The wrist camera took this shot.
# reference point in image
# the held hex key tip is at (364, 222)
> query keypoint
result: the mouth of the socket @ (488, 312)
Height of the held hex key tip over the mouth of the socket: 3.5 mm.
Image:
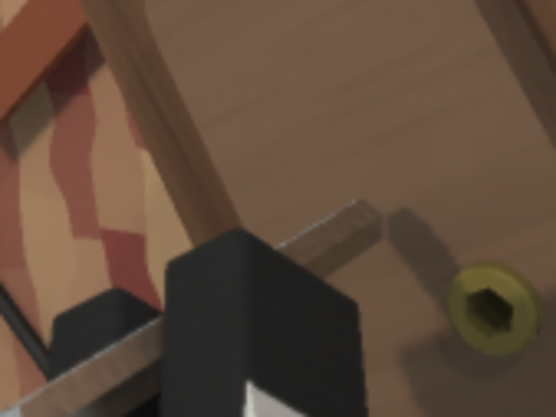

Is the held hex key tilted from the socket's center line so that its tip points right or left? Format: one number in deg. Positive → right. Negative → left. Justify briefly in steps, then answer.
Tip at (364, 222)
30 mm back along its center line: (198, 327)
If it were straight, that would be at (203, 338)
The difference has a component of 5.3 px left
At about 12.31 px/mm, that's 5.3 / 12.31 = 0.4 mm
Its back end leans asin(0.4 / 30) = 1° that way, so its tip points right
Final answer: 1
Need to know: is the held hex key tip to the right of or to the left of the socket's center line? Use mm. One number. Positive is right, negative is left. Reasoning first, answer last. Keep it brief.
Tip at (364, 222), socket at (488, 312)
Gap along the axis ≈ 3.5 mm
Pushed straight in, it lands at (379, 211)
Its miss has a component of 115.4 px left
Scale that way ≈ 10.88 px/mm
Offset = 115.4 / 10.88 = 10.6 mm
Final answer: -10.6
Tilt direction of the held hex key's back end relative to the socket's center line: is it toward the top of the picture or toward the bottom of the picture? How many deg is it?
Up, 1°
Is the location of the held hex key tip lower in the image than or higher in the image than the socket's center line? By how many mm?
Higher, 7.2 mm
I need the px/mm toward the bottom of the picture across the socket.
10.6
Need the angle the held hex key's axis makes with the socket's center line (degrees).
2°
